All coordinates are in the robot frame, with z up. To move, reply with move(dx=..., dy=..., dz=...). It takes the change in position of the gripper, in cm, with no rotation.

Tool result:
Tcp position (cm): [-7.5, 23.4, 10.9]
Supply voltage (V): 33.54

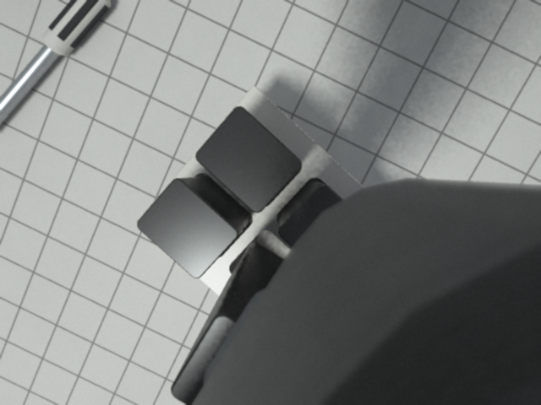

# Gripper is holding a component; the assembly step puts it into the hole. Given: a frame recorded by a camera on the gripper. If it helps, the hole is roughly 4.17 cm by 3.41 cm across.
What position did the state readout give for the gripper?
[-7.5, 23.4, 10.9]
